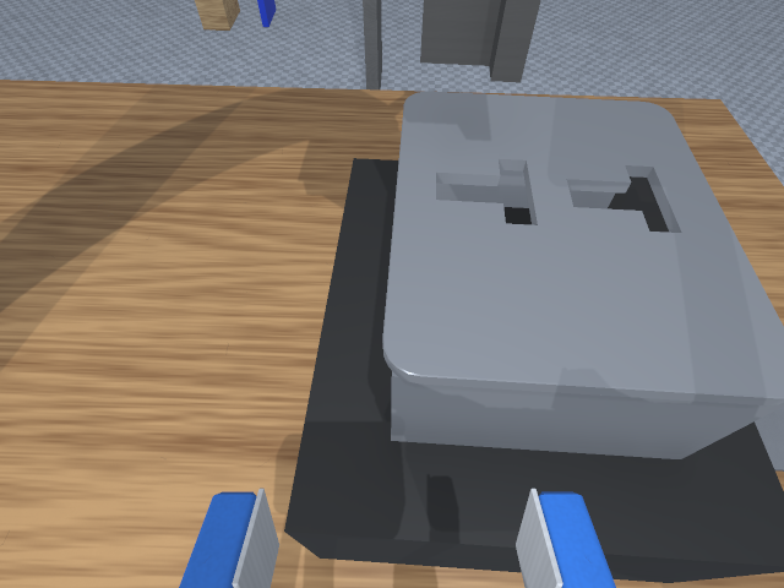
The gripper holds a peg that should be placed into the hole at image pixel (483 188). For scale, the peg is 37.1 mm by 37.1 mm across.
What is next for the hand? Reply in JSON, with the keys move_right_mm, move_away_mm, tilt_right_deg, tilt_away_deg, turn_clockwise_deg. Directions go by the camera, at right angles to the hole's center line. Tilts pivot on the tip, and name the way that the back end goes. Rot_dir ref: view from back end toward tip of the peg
{"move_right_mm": 15.3, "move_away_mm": -36.8, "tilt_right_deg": 0, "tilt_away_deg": 0, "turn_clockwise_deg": 0}
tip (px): (468, 55)
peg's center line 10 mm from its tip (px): (471, 27)
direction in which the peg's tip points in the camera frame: [-0.02, 0.59, 0.81]
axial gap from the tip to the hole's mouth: 33.0 mm
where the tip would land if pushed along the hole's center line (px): (457, 129)
